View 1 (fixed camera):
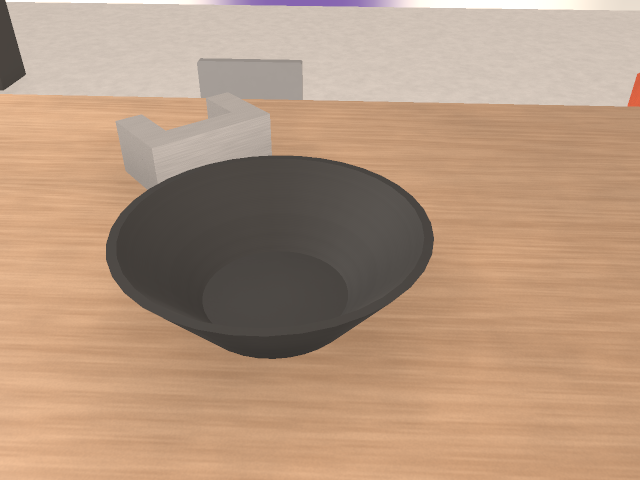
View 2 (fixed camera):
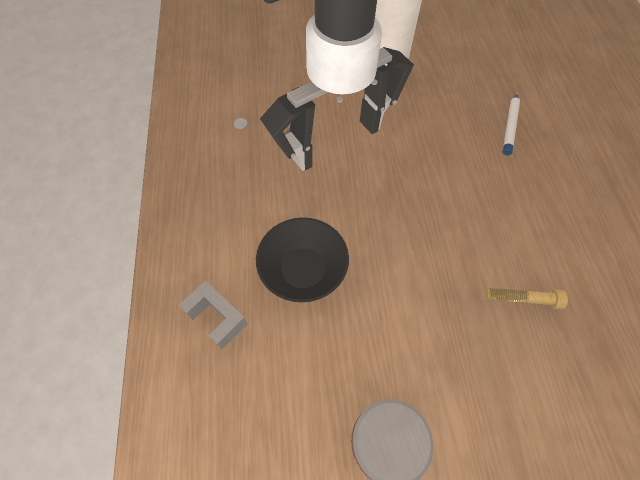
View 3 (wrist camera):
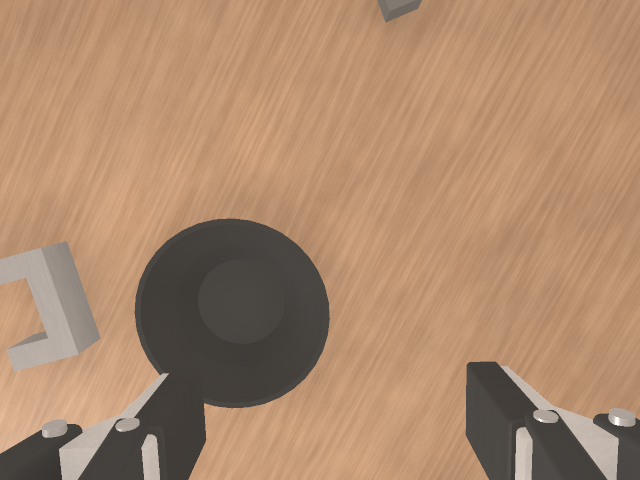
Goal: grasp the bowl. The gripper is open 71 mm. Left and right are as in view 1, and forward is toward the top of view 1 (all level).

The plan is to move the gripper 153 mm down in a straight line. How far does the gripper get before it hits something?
All the way
